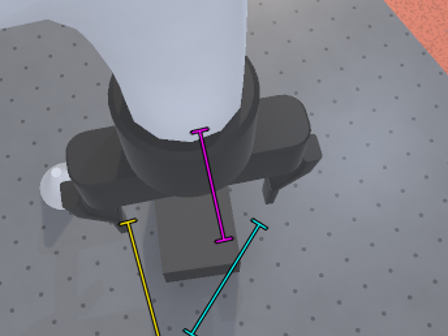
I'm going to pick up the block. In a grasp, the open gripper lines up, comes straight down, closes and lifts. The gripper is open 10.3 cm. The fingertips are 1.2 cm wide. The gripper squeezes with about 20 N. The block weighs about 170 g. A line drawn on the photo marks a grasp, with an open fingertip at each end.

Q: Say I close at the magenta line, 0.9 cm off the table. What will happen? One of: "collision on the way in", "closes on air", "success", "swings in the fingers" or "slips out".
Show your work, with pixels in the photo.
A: Open fingertips: (199, 130) and (224, 240)
Way in: a finger hits the block at (231, 232).
Answer: collision on the way in
